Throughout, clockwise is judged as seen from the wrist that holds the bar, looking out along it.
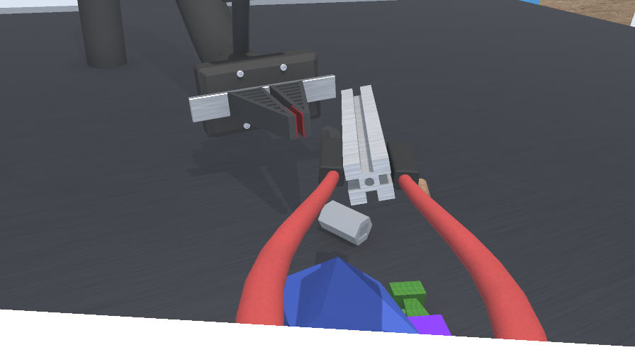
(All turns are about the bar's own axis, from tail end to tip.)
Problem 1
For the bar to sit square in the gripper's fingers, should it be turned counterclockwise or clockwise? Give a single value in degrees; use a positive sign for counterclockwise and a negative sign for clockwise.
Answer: -14
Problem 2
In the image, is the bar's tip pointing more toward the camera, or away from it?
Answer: away
